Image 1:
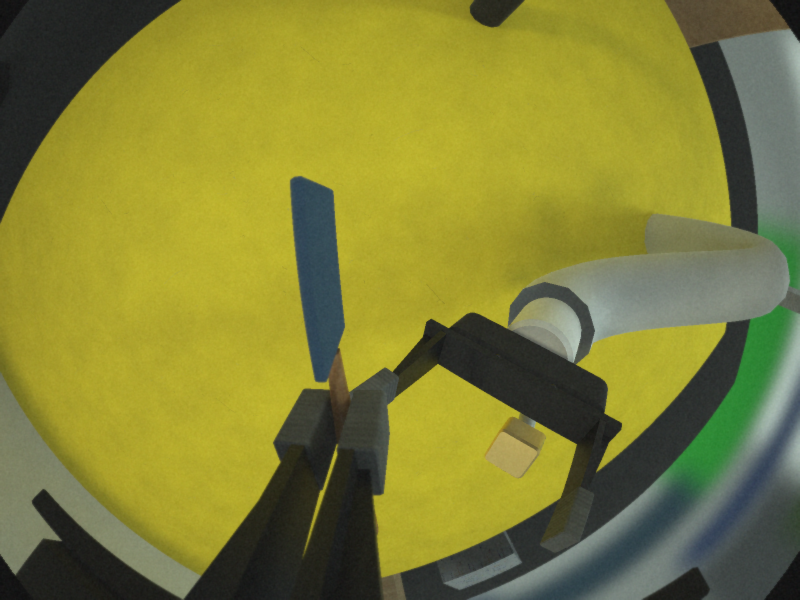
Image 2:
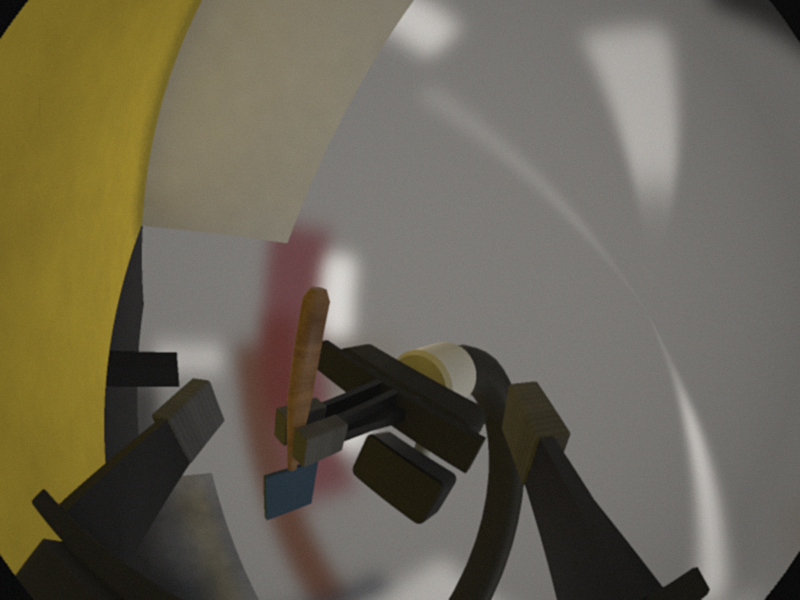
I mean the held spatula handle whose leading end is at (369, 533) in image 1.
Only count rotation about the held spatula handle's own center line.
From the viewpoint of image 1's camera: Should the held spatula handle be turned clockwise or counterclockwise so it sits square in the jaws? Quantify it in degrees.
clockwise, 5°
